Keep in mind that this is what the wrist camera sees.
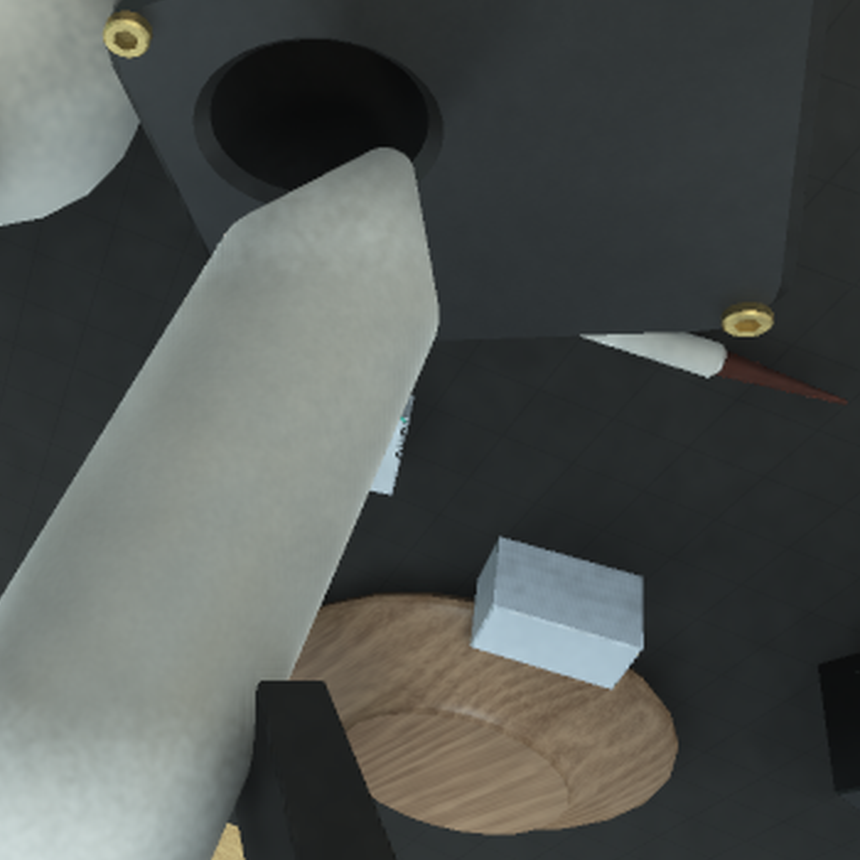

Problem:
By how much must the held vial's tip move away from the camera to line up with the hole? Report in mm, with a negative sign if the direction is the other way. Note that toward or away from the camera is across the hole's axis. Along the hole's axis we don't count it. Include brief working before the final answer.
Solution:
Tip at (387, 169), hole at (314, 133)
Gap along the axis ≈ 3.8 mm
Pushed straight in, it lands at (390, 148)
Its miss has a component of 6.9 px away from the camera
Scale that way ≈ 5.25 px/mm
Offset = 6.9 / 5.25 = 1.3 mm
=> -1.3
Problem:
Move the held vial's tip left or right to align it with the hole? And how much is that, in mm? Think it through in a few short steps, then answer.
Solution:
Tip at (387, 169), hole at (314, 133)
Gap along the axis ≈ 3.8 mm
Pushed straight in, it lands at (390, 148)
Its miss has a component of 77.7 px right
Scale that way ≈ 7.6 px/mm
Offset = 77.7 / 7.6 = 10.2 mm
=> Left, 10.2 mm
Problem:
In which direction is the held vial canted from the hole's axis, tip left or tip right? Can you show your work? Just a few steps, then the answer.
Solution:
Tip at (387, 169)
50 mm back along its center line: (242, 448)
If it were straight, that would be at (343, 505)
The difference has a component of 108.3 px left
At about 9.3 px/mm, that's 108.3 / 9.3 = 11.6 mm
Its rear end leans asin(11.6 / 50) = 13° that way, so its tip points right
=> Right
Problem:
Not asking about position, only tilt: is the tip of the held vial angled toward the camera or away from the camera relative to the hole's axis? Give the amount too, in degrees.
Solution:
Away, 7 degrees
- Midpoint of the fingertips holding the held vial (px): (26, 747)
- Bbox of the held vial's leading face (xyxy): [362, 147, 414, 190]
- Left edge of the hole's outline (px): (207, 123)
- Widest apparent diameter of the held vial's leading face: 53 px
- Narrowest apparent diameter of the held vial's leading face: 41 px
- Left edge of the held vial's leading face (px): (362, 162)
